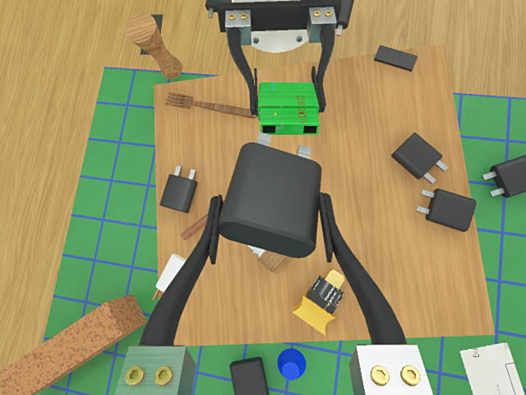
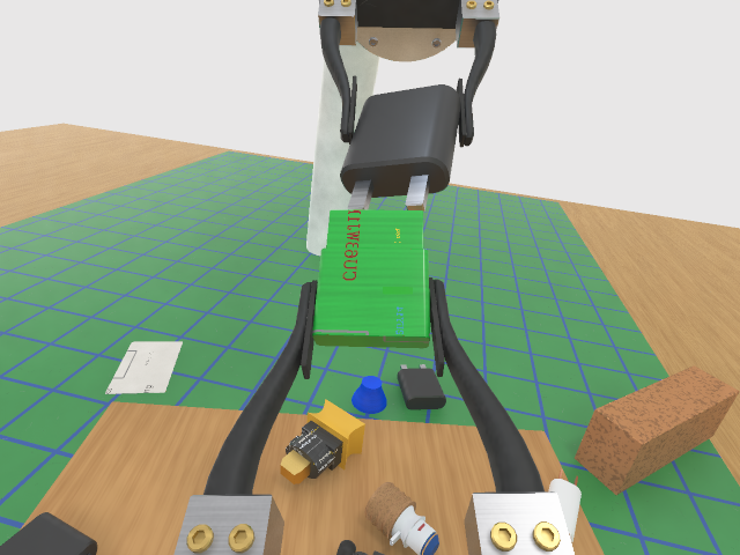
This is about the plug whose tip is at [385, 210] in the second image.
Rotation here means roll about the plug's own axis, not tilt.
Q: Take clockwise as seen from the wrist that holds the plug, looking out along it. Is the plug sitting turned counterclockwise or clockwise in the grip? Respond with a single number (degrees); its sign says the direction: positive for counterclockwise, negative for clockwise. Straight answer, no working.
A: -17

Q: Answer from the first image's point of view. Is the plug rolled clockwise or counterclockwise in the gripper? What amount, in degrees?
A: clockwise, 17 deg

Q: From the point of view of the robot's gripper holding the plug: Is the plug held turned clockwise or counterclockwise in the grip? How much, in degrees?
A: clockwise, 17 deg
